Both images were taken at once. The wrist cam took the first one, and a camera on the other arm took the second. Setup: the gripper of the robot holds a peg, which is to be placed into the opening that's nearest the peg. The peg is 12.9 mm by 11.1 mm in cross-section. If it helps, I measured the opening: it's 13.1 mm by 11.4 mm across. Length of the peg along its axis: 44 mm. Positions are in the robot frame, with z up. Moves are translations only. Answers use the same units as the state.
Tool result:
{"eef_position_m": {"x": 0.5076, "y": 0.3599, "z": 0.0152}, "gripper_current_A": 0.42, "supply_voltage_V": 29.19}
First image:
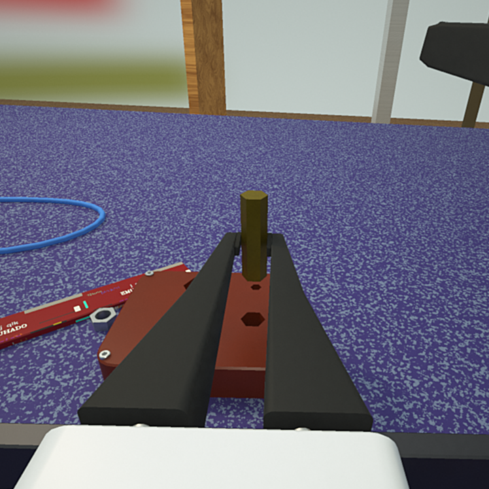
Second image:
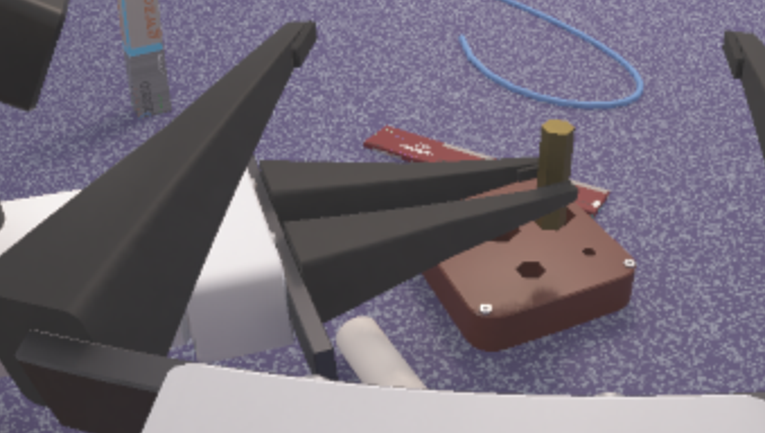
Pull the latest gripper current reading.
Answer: 0.42 A

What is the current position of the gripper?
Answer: {"x": 0.5076, "y": 0.3599, "z": 0.0152}

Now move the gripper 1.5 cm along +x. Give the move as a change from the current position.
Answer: {"x": 0.0150, "y": 0.0000, "z": 0.0000}
